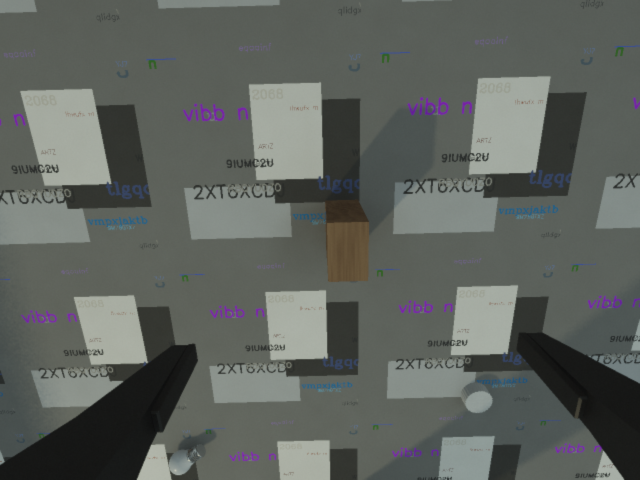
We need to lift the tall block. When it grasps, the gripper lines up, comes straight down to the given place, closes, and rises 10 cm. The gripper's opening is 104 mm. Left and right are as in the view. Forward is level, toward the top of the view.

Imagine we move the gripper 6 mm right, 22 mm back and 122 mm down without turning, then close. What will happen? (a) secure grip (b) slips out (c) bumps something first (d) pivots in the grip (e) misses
a

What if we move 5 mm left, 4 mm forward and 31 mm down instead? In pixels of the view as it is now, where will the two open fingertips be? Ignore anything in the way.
(208, 297) and (467, 288)

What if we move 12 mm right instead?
(234, 351) and (554, 340)

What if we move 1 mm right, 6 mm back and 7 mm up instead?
(195, 383) and (529, 372)
